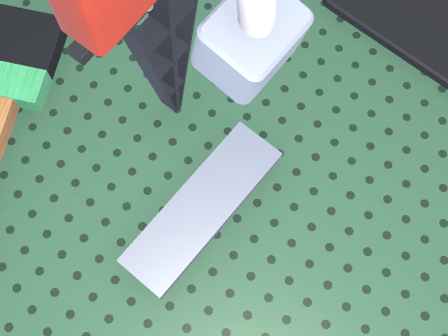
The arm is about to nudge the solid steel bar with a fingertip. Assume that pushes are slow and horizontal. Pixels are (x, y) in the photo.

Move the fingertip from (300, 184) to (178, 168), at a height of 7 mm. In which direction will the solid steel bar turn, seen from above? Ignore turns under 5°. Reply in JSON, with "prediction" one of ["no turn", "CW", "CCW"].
{"prediction": "CCW"}
